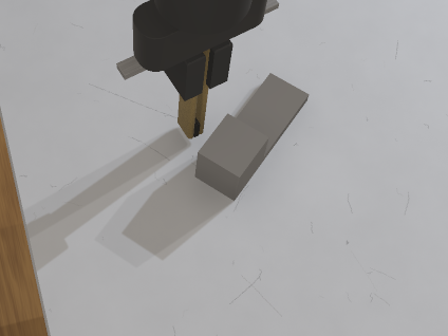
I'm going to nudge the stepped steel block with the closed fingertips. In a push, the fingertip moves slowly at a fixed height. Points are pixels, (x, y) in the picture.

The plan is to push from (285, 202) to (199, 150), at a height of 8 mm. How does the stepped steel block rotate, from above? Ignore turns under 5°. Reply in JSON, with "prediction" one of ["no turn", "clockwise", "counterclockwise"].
{"prediction": "clockwise"}

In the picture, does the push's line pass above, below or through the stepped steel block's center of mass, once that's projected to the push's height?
Below it

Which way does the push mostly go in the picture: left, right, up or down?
left
